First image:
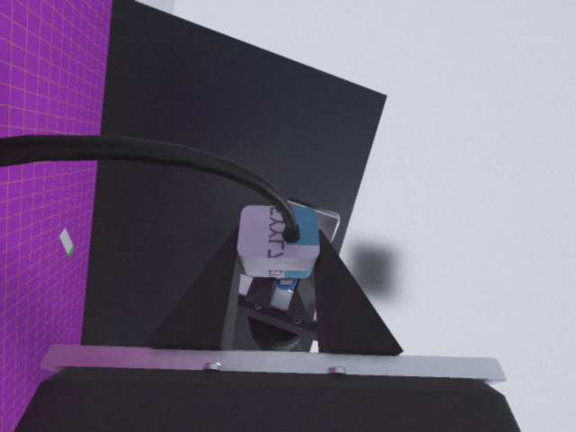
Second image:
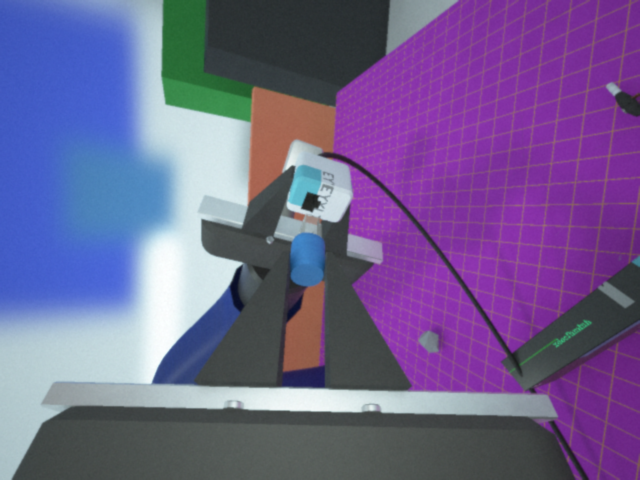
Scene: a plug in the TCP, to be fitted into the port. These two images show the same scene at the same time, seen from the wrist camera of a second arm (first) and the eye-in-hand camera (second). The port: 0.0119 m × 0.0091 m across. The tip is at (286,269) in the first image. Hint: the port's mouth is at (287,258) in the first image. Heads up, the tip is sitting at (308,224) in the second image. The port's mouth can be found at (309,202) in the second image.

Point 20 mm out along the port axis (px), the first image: (286,270)
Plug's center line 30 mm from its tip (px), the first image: (285,279)
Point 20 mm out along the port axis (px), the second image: (308,227)
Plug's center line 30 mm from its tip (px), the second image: (307,268)
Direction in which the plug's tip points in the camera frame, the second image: [0.01, -0.64, 0.77]
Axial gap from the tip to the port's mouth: 18 mm
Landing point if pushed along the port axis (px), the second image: (309,202)
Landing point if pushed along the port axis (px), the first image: (288,258)

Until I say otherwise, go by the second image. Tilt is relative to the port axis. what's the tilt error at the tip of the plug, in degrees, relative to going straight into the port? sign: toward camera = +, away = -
-5°

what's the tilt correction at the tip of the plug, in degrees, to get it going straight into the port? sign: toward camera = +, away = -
+5°

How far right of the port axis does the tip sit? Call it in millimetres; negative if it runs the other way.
0

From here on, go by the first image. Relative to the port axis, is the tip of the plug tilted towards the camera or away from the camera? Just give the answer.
Towards

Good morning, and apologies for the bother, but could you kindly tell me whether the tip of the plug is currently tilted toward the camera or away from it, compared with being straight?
Toward
